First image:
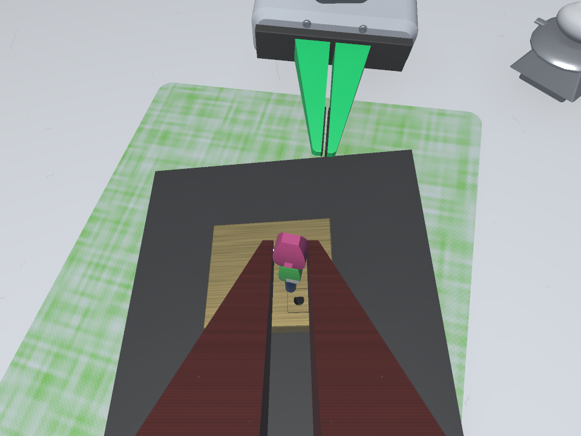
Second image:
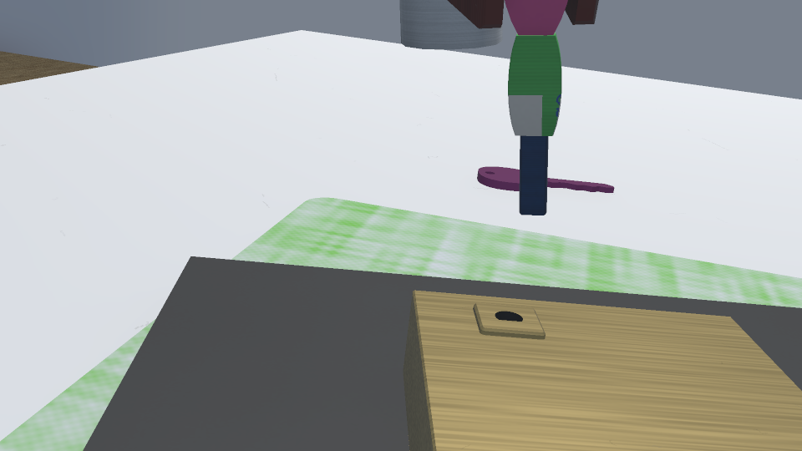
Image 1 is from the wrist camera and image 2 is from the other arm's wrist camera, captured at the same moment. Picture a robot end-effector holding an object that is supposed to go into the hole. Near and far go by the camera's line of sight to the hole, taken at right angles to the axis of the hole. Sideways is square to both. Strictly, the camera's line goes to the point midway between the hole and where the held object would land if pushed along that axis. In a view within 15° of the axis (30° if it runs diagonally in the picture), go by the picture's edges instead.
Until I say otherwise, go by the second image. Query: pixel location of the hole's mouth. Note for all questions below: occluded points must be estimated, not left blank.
(508, 317)
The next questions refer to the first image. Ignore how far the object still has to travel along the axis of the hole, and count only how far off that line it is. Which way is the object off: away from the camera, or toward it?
away
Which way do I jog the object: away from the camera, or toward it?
toward
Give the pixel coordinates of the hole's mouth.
(298, 300)
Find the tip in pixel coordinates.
(290, 287)
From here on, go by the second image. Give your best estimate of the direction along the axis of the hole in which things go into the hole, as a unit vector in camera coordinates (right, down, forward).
[-0.11, 0.94, 0.32]
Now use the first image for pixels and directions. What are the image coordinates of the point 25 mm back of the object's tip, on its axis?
(290, 267)
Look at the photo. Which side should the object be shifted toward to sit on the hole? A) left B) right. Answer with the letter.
B
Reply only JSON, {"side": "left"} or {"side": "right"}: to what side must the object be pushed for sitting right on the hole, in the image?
{"side": "right"}
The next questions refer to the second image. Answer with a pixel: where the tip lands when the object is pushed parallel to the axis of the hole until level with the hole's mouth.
(515, 319)
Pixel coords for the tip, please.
(532, 212)
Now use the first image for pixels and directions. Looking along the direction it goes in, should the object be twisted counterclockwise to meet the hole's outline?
Yes.
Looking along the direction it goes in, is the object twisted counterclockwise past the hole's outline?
No.
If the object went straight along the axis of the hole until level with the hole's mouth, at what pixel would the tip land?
(296, 298)
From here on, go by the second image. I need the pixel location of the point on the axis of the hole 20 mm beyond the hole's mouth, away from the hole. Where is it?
(526, 208)
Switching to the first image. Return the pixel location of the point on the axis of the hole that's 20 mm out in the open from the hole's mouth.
(293, 288)
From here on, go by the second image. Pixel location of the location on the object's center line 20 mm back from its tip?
(534, 94)
